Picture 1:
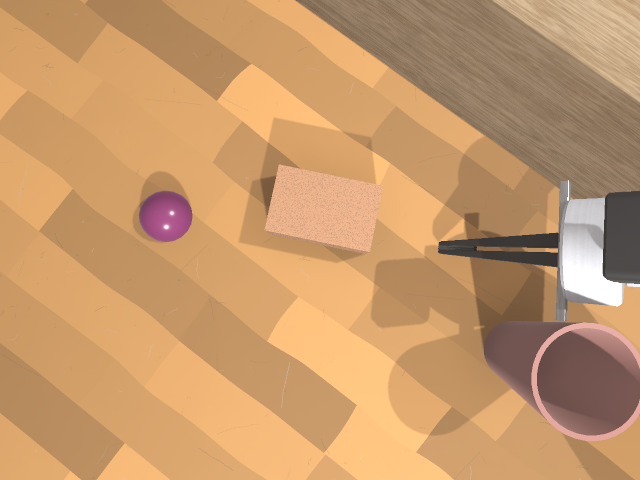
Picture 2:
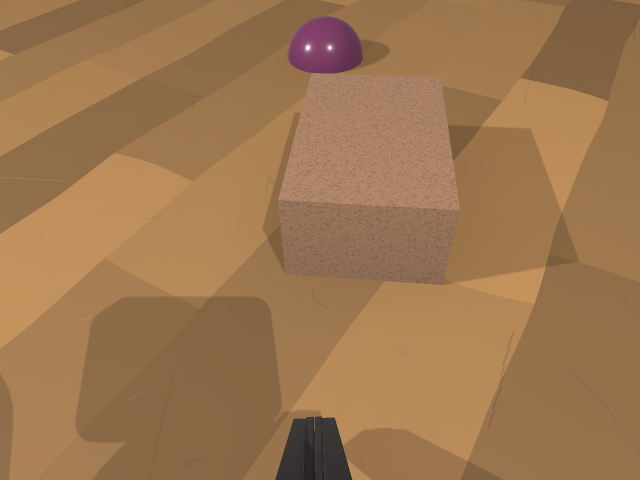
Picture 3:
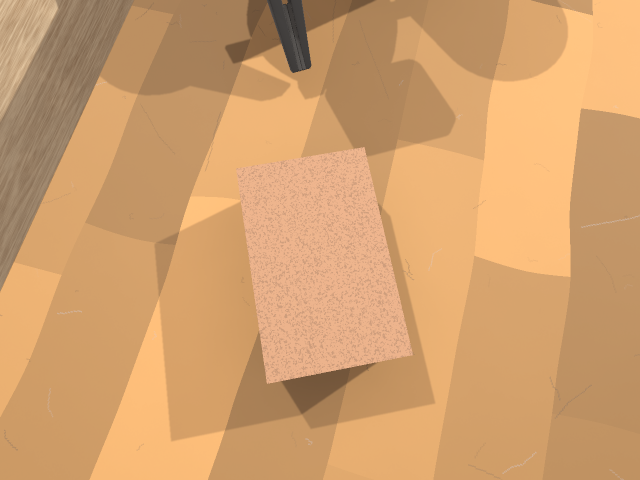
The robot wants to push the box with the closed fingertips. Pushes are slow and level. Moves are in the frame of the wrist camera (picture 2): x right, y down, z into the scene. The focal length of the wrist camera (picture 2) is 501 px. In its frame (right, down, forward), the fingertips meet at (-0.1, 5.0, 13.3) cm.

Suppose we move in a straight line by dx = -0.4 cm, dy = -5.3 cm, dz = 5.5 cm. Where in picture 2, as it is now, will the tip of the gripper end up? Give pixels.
(305, 232)

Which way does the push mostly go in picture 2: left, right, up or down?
up

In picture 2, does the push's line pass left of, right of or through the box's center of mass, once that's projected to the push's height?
Left of it

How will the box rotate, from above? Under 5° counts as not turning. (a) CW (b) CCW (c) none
a

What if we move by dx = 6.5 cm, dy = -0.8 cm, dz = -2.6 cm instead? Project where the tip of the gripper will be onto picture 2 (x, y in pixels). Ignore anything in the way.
(618, 437)

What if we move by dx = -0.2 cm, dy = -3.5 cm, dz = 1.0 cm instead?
(309, 294)

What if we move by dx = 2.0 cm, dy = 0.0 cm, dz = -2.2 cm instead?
(402, 466)
